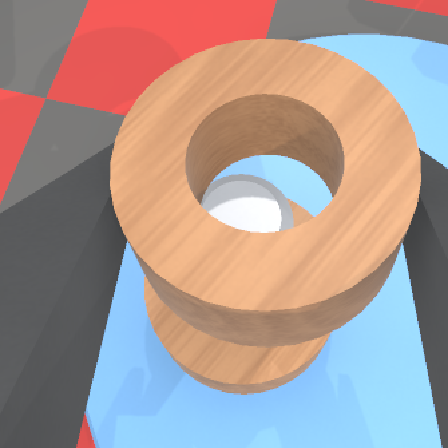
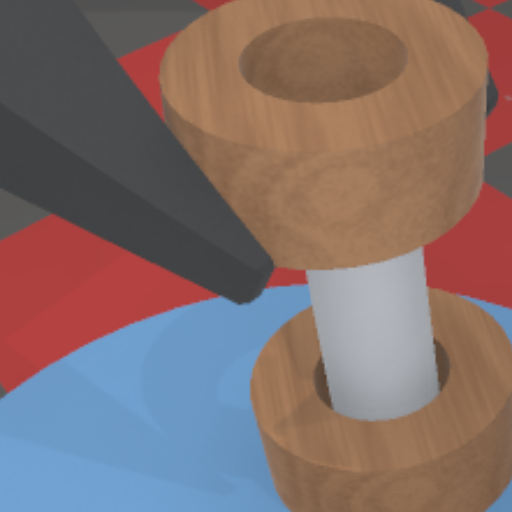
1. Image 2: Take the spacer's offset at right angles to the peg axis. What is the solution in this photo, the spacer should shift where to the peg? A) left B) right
B

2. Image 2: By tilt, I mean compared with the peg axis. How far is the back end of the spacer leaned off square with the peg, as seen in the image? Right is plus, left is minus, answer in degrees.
5°

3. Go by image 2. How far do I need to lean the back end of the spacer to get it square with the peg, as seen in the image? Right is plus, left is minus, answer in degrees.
-5°

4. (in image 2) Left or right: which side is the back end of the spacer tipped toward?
Right

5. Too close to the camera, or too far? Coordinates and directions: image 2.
Too close.

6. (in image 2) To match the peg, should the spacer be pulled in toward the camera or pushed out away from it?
Pushed out

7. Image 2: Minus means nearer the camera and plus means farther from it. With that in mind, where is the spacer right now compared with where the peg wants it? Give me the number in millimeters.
-3 mm

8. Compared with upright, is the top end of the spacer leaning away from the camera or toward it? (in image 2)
toward
